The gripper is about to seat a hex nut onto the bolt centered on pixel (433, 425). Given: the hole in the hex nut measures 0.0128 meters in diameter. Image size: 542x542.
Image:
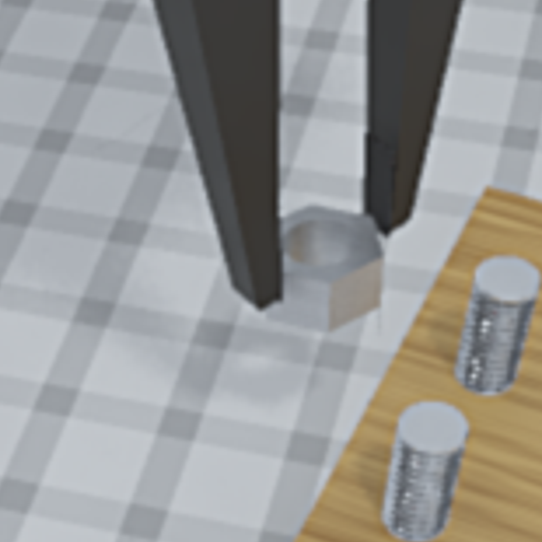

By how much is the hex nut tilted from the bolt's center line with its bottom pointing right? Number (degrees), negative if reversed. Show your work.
Bottom at (318, 293)
10 mm back along its center line: (320, 243)
If it were straight, that would be at (323, 247)
The difference has a component of 3.9 px left
At about 6.12 px/mm, that's 3.9 / 6.12 = 0.6 mm
Its top leans asin(0.6 / 10) = 3° that way, so its bottom points right
So: +3

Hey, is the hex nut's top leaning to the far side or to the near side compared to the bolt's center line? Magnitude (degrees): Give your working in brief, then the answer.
If it were straight, the hex nut would be seen about 48° from end-on
It's seen about 53° from end-on
Its top leans 53 - 48 = 5° to the far side, so its bottom points to the near side
So: far side, 5°

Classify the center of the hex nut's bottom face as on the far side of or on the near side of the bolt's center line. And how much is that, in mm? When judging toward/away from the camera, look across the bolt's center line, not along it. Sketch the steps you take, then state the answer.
Bottom at (318, 293), bolt at (433, 425)
Gap along the axis ≈ 8.9 mm
Pushed straight on, it lands at (314, 333)
Its miss has a component of 78.5 px to the far side
Scale that way ≈ 4.27 px/mm
Offset = 78.5 / 4.27 = 18.4 mm
So: far side, 18.4 mm

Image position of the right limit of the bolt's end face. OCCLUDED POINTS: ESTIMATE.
(468, 429)
